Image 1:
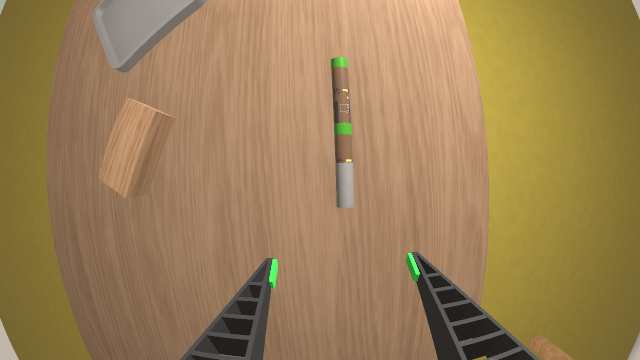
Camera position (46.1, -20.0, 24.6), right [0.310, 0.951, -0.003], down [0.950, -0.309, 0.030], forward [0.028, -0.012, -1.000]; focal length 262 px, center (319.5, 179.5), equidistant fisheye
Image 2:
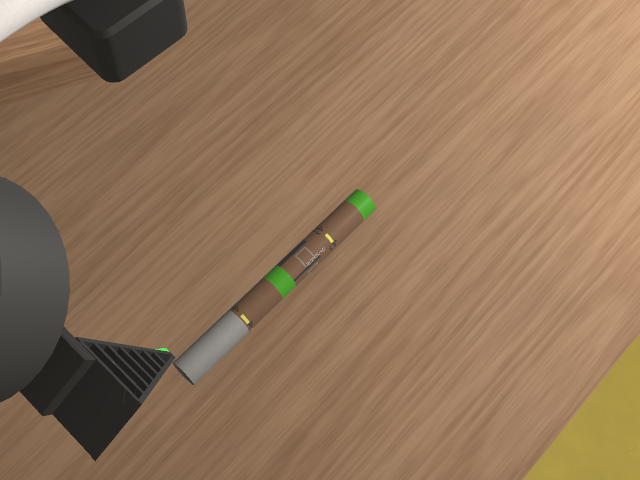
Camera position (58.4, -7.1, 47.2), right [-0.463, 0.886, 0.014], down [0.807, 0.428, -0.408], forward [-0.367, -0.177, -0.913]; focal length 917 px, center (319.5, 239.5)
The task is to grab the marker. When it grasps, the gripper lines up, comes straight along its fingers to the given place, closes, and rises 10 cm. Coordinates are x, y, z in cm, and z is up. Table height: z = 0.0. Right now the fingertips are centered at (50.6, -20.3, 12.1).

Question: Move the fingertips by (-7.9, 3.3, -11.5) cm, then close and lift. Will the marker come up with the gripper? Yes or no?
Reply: Yes

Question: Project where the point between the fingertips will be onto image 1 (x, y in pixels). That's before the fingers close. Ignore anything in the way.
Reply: (340, 127)

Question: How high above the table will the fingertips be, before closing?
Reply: 0.6 cm

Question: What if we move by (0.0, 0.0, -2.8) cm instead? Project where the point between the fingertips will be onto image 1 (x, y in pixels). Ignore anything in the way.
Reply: (339, 245)

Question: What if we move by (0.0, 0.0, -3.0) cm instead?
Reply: (339, 245)

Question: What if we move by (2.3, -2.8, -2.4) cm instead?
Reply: (306, 293)

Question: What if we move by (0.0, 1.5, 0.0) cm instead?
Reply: (372, 251)

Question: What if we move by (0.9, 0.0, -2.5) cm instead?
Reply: (344, 260)

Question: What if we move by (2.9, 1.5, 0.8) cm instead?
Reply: (389, 306)

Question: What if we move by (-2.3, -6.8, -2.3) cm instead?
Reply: (221, 243)

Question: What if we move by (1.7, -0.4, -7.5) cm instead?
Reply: (336, 250)
